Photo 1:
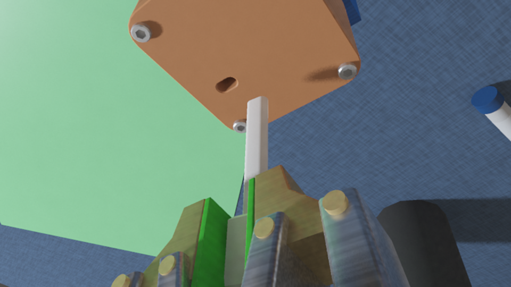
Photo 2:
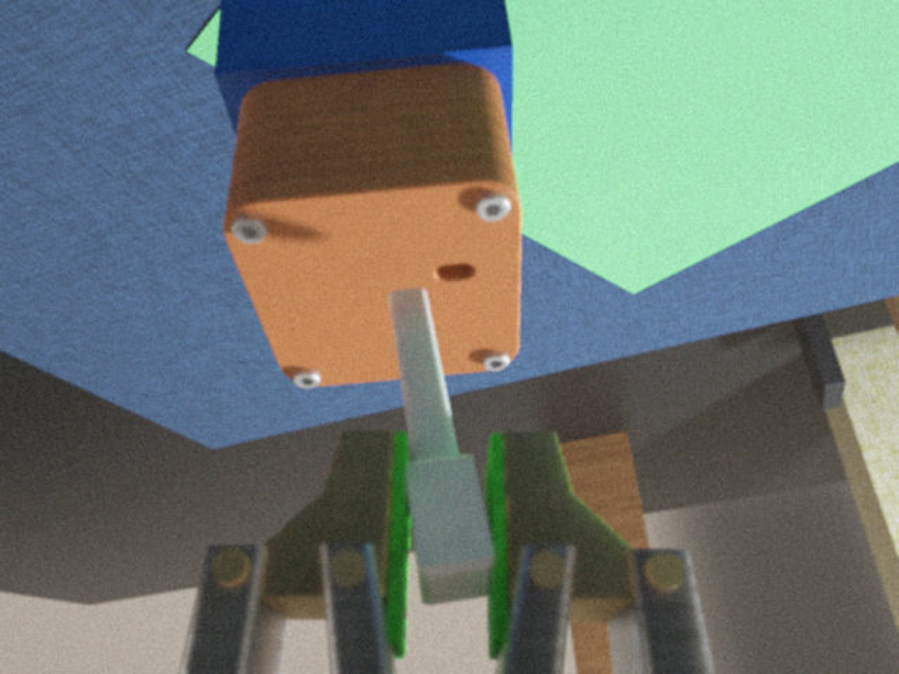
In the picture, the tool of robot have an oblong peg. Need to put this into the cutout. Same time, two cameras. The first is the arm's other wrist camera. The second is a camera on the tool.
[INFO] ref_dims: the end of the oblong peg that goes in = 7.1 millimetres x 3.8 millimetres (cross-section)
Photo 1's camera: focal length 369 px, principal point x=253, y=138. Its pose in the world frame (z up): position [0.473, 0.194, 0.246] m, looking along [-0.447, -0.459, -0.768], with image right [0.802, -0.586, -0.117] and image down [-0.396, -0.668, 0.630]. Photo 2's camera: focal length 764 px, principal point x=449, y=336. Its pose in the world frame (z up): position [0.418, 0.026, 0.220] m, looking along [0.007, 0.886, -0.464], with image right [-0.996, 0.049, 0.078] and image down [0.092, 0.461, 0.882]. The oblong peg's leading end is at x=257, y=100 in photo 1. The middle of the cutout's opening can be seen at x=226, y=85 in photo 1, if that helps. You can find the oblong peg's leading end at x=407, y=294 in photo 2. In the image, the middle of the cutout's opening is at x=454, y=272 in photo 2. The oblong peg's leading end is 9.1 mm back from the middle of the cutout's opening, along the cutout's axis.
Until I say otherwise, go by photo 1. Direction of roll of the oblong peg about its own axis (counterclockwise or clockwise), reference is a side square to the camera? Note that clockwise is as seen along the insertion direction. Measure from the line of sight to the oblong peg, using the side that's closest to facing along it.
Counterclockwise

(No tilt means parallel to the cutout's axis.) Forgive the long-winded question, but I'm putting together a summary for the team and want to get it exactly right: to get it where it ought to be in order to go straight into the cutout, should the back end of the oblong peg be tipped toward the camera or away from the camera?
Toward

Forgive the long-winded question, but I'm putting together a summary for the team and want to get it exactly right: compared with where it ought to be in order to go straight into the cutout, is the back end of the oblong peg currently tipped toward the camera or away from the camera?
Away

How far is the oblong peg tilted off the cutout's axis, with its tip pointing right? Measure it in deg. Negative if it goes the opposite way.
-1
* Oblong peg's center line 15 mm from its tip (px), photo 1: x=256, y=139
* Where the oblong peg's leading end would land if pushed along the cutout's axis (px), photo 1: x=258, y=83
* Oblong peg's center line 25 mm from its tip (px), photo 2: x=425, y=397
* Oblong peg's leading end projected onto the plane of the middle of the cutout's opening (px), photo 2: x=405, y=258
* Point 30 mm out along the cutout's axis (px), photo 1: x=218, y=150
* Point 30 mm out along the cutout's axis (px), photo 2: x=467, y=401

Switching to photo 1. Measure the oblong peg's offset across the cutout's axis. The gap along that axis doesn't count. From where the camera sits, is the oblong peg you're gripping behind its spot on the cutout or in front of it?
In front

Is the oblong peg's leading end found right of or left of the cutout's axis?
Right

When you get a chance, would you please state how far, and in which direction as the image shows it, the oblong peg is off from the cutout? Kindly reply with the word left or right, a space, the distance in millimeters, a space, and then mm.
right 10.6 mm

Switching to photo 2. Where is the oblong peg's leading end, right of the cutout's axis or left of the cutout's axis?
Left
